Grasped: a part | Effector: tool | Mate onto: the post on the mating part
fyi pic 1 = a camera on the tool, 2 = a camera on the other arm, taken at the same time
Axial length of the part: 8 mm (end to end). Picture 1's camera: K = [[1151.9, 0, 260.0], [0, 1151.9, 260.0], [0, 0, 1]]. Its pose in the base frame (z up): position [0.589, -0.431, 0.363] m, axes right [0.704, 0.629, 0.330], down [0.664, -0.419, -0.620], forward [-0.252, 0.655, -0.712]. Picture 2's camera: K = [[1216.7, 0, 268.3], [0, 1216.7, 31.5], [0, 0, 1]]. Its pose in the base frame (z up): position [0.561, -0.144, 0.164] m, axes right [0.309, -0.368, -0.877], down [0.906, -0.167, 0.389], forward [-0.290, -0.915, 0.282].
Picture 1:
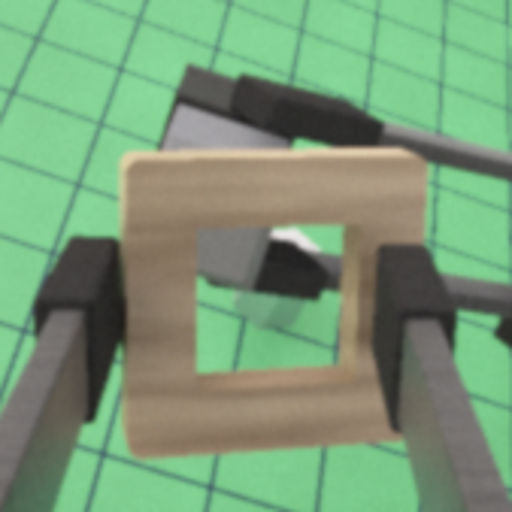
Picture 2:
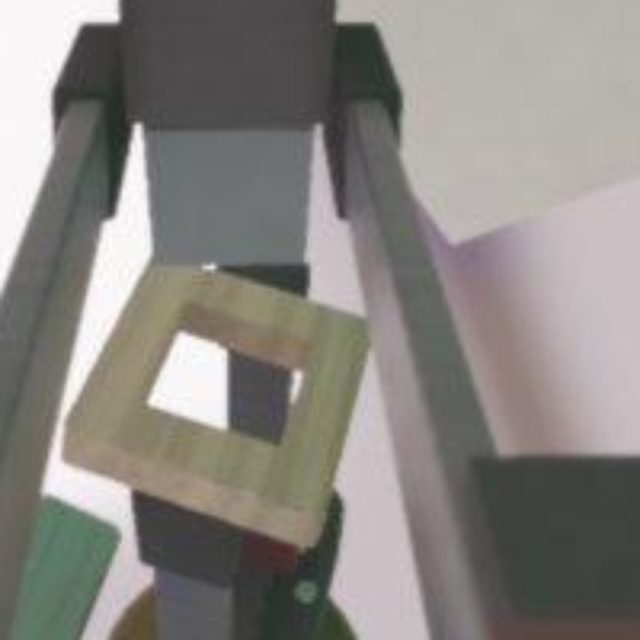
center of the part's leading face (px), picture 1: (265, 293)
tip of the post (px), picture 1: (209, 218)
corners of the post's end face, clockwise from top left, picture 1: (173, 151), (277, 185), (242, 283), (142, 250)
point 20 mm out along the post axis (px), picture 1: (202, 254)
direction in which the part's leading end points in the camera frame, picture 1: [-0.22, -0.22, 0.95]
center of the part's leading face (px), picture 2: (229, 369)
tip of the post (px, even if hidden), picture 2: (229, 211)
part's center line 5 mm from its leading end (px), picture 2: (225, 390)
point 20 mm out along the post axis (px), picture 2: (229, 288)
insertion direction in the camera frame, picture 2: [0.02, -0.71, -0.70]
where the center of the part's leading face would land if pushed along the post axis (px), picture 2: (229, 266)
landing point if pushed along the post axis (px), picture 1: (264, 237)

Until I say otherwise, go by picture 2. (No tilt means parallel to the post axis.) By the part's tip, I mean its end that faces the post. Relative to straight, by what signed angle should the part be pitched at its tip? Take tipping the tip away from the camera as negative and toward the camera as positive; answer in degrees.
+11°

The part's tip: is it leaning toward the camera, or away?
away

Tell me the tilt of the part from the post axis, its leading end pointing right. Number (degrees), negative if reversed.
+8

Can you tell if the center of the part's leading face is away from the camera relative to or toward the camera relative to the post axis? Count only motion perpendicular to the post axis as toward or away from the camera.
toward

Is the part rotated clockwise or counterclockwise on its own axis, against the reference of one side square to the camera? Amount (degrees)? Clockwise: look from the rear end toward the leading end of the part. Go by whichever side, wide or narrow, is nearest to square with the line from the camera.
7° counterclockwise

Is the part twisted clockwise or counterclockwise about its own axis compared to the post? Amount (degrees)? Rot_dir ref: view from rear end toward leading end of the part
17° counterclockwise

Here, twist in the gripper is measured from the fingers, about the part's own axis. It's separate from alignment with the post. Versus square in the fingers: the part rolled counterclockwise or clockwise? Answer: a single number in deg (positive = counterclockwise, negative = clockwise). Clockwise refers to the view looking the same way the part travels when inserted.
+1

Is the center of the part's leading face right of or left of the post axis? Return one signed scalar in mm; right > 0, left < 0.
0

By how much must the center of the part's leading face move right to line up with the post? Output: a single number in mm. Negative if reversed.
0

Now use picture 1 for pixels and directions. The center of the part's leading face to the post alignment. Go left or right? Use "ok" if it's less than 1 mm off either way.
left

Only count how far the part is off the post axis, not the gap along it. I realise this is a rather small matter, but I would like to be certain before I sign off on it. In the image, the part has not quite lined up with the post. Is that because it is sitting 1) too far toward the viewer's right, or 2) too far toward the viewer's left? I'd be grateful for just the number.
1

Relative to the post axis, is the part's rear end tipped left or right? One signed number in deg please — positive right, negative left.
+13

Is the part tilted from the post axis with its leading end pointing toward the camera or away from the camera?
away

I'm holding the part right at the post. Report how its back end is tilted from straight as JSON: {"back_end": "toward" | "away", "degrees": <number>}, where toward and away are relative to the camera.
{"back_end": "toward", "degrees": 6}
